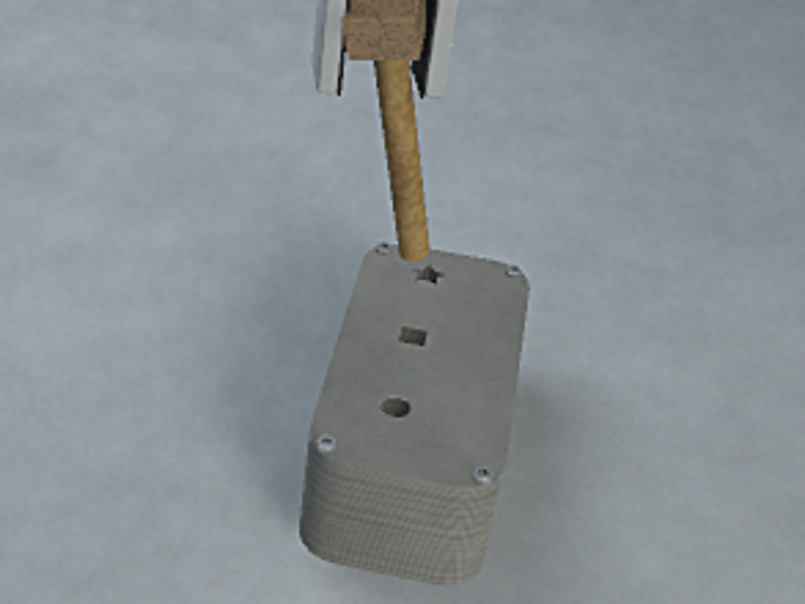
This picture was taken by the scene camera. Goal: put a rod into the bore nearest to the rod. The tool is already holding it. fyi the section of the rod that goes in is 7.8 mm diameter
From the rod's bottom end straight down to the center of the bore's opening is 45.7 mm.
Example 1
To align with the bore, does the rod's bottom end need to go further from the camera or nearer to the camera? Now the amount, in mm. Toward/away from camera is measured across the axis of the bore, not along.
nearer, 6 mm
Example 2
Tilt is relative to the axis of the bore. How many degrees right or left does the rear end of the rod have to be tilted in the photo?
10° right.
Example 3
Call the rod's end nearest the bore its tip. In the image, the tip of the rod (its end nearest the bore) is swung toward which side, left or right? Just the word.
right
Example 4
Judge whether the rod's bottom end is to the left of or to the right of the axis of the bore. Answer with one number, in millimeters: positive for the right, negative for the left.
-1
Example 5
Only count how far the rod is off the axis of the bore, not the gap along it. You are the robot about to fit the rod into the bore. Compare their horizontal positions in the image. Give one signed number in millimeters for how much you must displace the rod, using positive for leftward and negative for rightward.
-1 mm
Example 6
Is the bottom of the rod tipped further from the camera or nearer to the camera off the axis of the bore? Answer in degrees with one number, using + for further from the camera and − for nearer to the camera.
15
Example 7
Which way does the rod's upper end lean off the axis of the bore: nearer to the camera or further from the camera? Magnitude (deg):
nearer, 15°
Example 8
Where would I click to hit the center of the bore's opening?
(395, 406)
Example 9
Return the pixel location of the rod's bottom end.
(414, 250)
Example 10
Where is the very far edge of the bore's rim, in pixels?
(397, 396)
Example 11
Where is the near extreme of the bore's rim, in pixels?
(394, 415)
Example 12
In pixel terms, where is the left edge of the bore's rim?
(380, 403)
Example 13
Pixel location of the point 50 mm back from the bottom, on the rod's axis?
(396, 98)
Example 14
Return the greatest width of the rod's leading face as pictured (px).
31 px
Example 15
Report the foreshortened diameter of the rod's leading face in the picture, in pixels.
22 px
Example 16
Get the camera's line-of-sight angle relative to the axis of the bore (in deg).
51°
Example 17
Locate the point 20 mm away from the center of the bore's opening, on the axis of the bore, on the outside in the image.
(405, 346)
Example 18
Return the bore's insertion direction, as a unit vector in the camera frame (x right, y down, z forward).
[-0.07, 0.80, 0.59]
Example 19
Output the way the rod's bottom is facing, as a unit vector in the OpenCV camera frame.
[0.15, 0.64, 0.75]
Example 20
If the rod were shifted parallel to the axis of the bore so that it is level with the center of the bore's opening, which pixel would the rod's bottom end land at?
(393, 392)
